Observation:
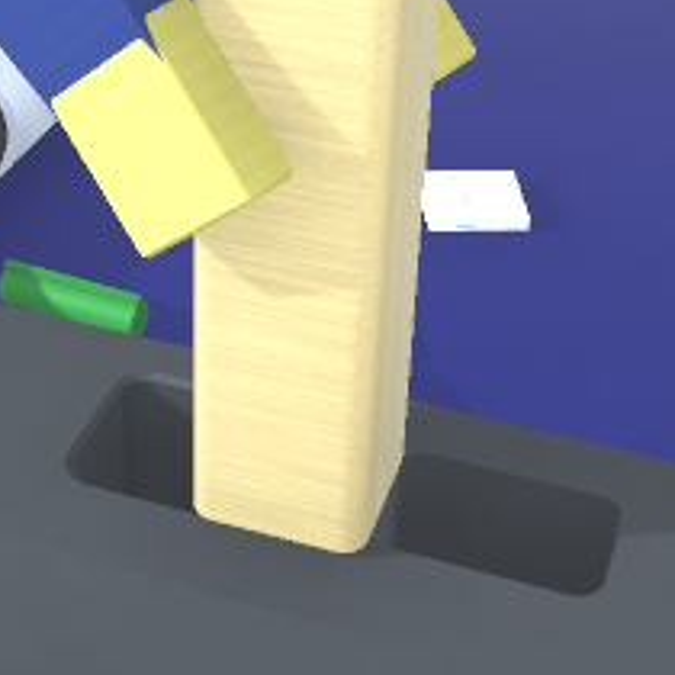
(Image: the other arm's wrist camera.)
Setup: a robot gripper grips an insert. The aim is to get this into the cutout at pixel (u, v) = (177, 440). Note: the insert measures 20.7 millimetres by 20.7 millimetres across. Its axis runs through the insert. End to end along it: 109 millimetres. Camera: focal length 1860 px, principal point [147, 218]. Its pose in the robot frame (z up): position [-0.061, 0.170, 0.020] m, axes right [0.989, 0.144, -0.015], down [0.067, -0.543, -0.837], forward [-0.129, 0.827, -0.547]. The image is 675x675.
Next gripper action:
Move the insert 14.8 mm to the left and 8.0 mm away from the viewer. Then guide it straight in.
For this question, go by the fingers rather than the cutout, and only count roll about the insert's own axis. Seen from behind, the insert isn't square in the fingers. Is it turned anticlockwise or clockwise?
anticlockwise
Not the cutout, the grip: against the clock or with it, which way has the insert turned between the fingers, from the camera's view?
against
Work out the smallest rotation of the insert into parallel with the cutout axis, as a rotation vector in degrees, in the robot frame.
[0, 0, 0]
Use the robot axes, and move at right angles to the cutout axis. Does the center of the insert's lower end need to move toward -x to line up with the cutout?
Yes
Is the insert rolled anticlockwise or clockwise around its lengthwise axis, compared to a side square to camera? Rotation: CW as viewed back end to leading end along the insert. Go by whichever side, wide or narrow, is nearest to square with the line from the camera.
Clockwise
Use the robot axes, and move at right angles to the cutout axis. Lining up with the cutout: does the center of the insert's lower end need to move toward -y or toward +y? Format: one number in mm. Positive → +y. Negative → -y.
6.6
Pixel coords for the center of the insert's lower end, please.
[299, 485]
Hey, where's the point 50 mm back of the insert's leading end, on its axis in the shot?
[314, 119]
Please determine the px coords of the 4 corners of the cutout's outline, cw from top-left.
[130, 370], [288, 408], [229, 517], [61, 472]
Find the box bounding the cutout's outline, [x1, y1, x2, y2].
[61, 370, 288, 517]
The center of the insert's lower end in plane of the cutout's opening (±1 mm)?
Yes
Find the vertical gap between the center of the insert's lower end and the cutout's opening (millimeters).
0.1 mm
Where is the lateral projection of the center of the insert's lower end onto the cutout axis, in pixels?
[177, 439]
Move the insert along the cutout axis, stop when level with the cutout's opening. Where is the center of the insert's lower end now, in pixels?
[299, 486]
